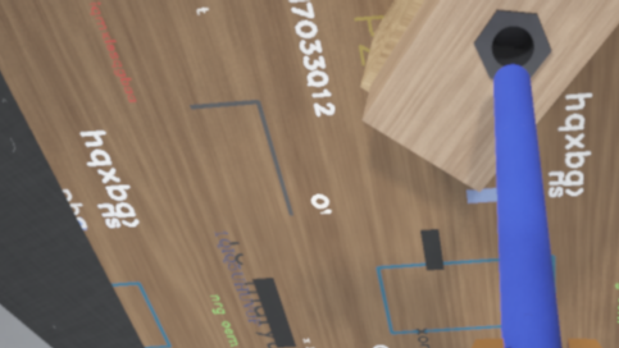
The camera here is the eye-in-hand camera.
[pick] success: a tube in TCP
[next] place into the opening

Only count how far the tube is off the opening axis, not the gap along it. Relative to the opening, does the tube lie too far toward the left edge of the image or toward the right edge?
It lies too far toward the left edge.
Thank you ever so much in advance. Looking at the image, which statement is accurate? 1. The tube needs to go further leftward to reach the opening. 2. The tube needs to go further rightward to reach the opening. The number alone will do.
2
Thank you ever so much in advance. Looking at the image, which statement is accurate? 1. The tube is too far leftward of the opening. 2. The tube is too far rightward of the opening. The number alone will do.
1
